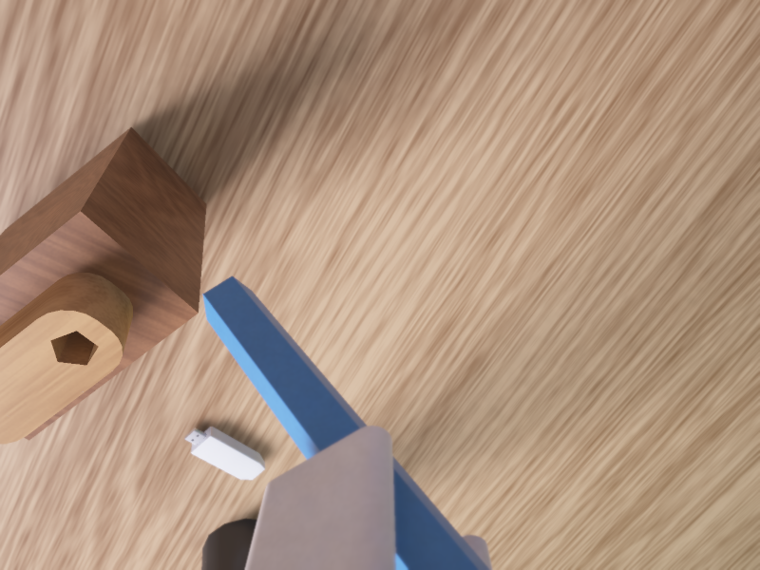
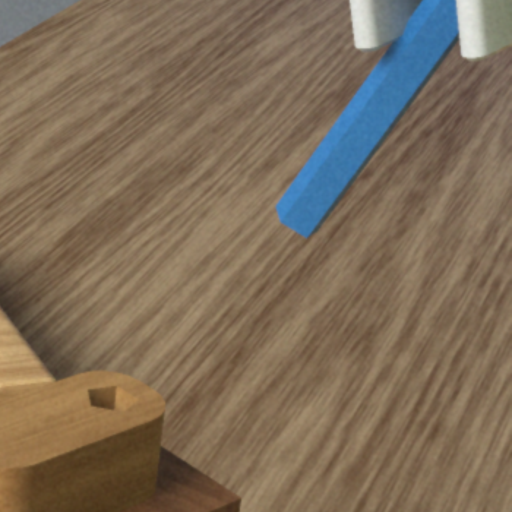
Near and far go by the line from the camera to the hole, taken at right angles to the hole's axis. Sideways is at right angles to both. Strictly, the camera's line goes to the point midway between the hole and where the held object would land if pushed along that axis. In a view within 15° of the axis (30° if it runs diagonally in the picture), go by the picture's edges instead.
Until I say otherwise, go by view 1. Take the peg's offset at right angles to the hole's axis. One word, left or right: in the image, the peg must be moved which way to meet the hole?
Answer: left
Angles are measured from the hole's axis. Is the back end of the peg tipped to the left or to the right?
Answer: right
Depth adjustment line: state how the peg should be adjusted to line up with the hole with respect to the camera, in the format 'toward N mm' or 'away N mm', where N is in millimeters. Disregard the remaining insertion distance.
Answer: away 36.6 mm
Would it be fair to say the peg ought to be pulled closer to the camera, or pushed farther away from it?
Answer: pushed
